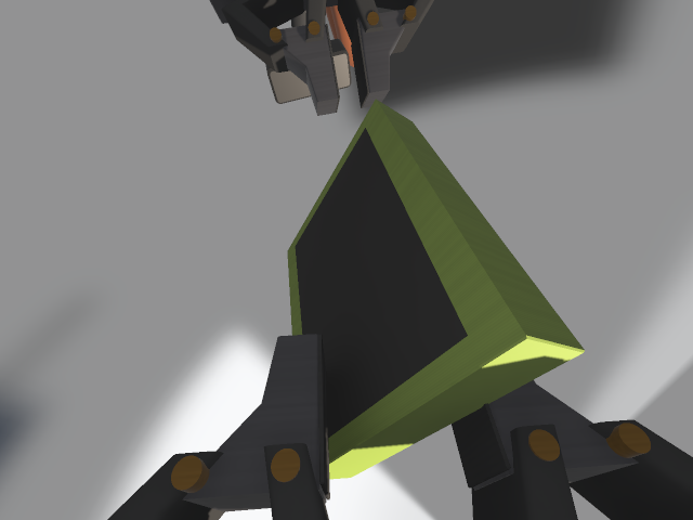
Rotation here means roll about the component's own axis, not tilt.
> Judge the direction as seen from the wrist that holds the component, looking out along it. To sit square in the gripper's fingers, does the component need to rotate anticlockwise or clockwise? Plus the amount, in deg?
anticlockwise, 31°
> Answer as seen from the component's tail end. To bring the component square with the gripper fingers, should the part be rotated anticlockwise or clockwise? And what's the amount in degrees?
anticlockwise, 31°
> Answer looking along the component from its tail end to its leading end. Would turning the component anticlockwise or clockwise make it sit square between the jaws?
anticlockwise
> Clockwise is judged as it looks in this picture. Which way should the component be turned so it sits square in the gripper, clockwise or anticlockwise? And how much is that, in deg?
anticlockwise, 31°
